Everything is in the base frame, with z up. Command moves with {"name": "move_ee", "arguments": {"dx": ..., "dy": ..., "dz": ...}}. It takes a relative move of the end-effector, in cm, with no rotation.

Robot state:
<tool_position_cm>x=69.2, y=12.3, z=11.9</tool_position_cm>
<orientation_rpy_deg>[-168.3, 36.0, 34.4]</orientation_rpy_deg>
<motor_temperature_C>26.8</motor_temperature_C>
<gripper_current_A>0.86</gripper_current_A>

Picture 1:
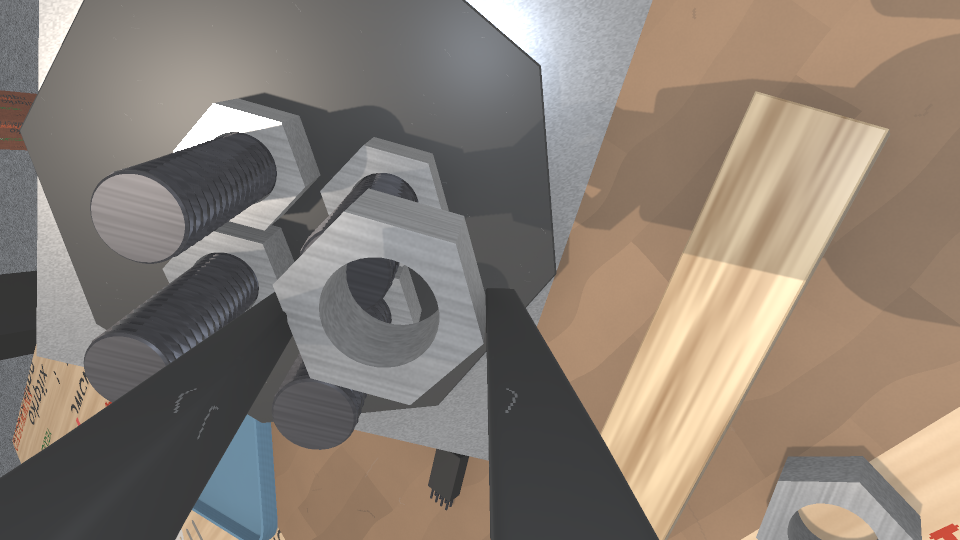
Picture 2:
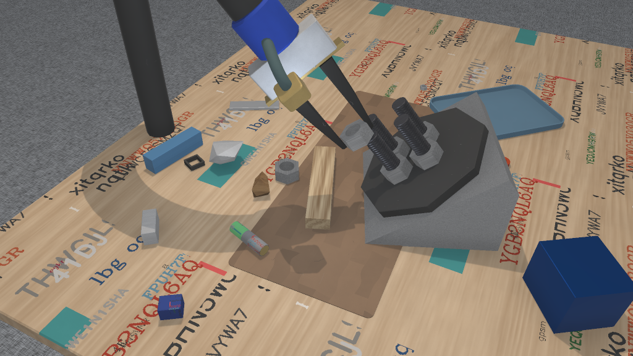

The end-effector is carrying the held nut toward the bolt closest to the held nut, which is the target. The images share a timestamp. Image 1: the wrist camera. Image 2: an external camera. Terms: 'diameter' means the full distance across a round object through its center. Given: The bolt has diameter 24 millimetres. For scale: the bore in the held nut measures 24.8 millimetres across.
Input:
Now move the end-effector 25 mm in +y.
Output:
{"name": "move_ee", "arguments": {"dx": 0.0, "dy": 2.5, "dz": 0.0}}
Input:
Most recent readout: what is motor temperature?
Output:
26.8 C
